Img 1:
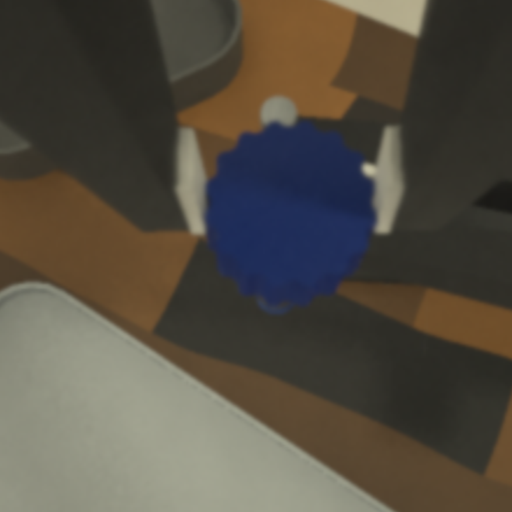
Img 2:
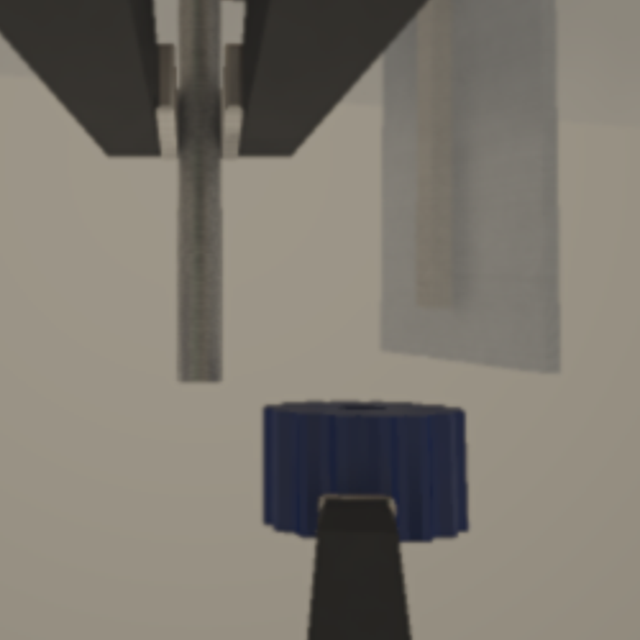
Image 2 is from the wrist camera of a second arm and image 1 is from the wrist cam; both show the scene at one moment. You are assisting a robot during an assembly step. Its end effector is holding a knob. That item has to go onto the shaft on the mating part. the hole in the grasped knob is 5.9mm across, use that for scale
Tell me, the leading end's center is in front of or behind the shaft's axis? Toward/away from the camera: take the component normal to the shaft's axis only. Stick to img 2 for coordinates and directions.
In front
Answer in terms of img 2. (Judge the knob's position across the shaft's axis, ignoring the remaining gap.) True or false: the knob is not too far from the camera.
True
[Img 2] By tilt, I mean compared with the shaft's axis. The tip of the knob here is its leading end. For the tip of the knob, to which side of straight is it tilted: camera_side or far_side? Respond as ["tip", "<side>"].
["tip", "far_side"]
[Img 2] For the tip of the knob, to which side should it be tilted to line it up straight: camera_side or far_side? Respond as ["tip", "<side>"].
["tip", "camera_side"]
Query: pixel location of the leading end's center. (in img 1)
(286, 228)
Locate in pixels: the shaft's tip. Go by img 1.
(278, 112)
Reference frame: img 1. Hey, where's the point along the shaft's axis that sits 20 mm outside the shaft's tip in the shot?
(279, 55)
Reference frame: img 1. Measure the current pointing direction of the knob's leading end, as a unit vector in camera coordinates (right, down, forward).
[-0.04, 0.25, 0.97]
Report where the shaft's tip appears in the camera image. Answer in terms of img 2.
(199, 381)
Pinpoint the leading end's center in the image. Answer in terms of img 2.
(362, 407)
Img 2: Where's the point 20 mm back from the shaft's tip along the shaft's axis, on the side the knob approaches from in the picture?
(199, 549)
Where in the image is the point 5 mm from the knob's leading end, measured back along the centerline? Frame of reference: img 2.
(363, 450)
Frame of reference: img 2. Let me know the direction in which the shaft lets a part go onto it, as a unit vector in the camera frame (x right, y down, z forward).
[0.00, -0.99, 0.11]
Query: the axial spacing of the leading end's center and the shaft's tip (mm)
2.8 mm
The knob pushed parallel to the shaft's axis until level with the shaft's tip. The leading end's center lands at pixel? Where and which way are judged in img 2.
(362, 384)
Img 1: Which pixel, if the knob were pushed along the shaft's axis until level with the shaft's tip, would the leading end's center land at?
(286, 234)
